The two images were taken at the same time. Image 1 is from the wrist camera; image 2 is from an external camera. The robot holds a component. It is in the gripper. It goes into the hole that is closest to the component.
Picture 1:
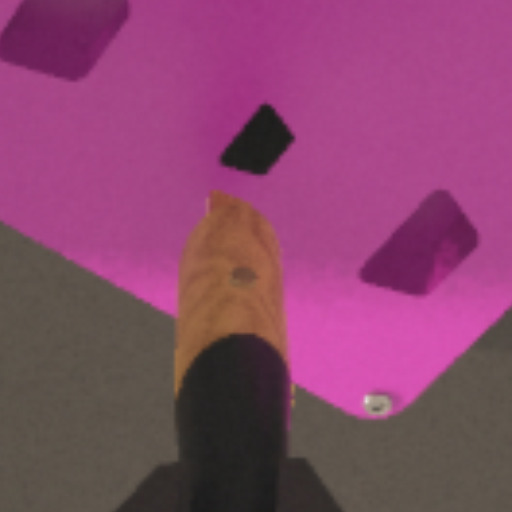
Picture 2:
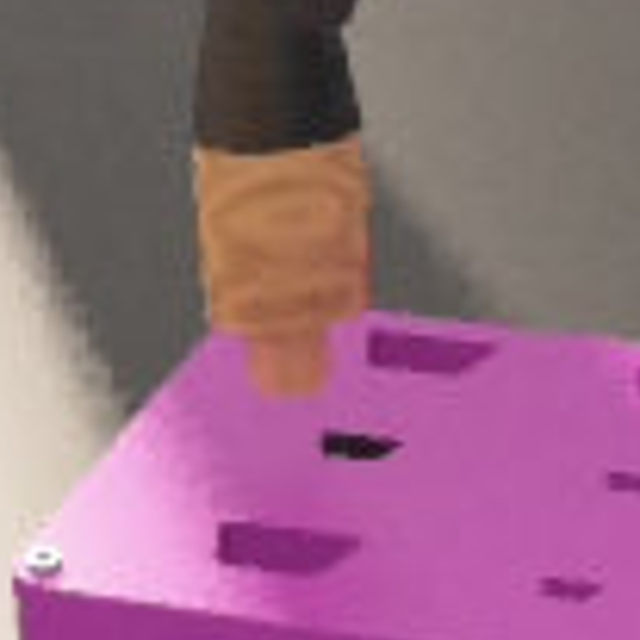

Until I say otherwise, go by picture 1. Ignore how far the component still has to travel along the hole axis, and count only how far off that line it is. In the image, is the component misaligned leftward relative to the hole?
Yes
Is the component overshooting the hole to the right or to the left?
left
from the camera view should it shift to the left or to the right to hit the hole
to the right
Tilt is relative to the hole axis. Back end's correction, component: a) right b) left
b
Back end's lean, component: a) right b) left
a
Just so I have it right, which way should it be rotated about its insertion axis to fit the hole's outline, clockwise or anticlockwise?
Clockwise
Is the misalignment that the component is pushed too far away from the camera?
Yes
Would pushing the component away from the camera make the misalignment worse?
Yes
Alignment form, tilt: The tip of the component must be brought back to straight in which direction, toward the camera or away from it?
The tip must be brought back 1.8° away from the camera.
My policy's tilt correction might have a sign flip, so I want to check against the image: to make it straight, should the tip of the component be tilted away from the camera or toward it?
The tip should be tilted away from the camera.
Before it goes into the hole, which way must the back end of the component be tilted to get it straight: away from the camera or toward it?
The back end must be tilted 1.8° toward the camera.
